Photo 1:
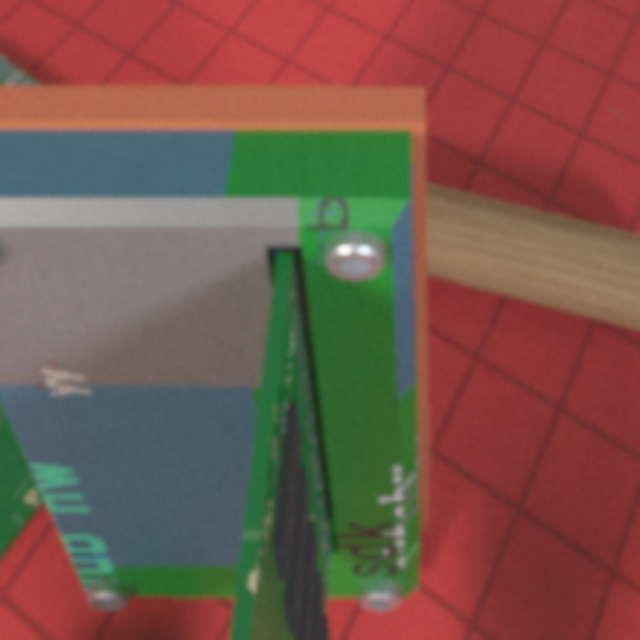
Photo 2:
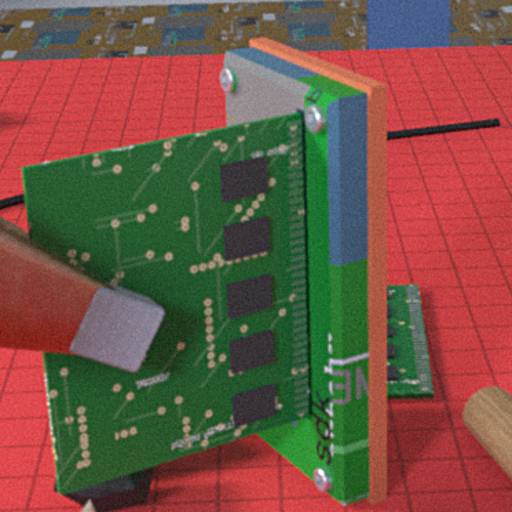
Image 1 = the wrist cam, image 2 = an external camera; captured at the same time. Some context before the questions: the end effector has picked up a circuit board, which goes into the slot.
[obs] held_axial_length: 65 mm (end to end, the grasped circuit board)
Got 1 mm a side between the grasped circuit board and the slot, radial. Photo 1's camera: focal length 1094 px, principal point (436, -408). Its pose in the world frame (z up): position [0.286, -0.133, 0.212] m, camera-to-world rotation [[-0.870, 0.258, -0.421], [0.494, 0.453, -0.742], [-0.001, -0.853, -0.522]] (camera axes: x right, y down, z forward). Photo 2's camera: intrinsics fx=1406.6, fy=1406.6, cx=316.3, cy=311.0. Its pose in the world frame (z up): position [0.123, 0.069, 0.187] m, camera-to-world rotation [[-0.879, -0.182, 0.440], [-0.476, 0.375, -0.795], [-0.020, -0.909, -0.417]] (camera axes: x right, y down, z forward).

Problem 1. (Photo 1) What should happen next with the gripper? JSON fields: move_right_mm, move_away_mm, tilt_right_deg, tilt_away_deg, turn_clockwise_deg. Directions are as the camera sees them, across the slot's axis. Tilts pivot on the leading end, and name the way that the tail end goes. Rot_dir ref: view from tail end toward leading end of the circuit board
{"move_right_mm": -0.1, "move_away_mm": 0.3, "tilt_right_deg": 0, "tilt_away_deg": 0, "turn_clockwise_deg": 0}
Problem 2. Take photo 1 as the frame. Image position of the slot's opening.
(307, 422)
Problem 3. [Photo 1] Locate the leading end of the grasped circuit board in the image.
(308, 423)
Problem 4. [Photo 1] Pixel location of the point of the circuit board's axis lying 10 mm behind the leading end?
(298, 528)
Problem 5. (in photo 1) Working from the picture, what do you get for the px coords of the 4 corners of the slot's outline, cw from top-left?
(265, 245), (301, 246), (338, 552), (311, 552)
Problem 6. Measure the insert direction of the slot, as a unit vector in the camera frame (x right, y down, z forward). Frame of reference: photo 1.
[0.00, -0.52, 0.85]
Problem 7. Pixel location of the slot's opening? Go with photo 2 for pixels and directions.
(304, 272)
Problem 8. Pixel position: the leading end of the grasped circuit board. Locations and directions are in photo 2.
(304, 271)
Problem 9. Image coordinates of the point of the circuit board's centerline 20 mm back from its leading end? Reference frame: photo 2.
(228, 291)
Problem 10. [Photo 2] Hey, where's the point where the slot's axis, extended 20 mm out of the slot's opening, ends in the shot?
(229, 292)
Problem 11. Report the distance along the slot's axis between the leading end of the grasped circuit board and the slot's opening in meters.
0.0001 m
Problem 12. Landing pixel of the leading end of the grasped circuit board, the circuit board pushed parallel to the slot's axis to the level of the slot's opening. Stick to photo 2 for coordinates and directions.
(305, 271)
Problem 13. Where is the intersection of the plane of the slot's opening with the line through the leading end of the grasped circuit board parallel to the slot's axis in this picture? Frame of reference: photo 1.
(308, 421)
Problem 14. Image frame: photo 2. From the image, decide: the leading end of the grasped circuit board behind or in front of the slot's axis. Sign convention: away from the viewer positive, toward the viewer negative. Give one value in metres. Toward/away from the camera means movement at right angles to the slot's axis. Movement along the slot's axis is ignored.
-0.0002
